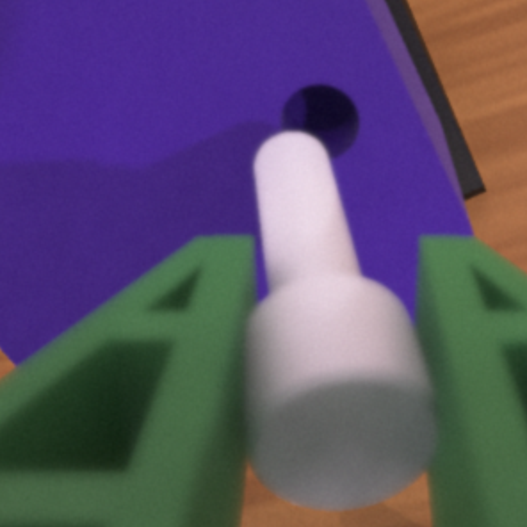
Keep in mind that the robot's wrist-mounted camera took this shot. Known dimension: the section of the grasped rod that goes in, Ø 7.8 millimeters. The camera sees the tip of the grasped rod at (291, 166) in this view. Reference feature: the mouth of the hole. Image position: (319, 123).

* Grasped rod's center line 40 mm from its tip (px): (345, 436)
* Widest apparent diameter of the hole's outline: 80 px
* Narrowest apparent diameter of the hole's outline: 76 px
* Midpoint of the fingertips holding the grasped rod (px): (336, 292)

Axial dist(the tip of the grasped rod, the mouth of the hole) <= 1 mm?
No
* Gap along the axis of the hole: 6 mm
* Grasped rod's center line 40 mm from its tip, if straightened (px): (264, 409)
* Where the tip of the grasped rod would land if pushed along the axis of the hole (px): (294, 143)
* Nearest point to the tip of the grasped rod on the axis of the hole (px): (318, 145)

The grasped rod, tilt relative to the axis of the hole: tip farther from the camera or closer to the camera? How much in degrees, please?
Closer, 3°

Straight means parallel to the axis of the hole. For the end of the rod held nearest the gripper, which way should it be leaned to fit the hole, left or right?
left

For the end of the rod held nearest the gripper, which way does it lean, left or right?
right

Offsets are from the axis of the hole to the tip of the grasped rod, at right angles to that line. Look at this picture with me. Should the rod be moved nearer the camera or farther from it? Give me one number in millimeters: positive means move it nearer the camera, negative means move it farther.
+3 mm

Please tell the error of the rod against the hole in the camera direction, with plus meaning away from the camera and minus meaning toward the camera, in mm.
+3 mm

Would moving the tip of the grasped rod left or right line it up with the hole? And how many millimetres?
Right, 3 mm

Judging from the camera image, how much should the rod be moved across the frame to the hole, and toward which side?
3 mm toward the right
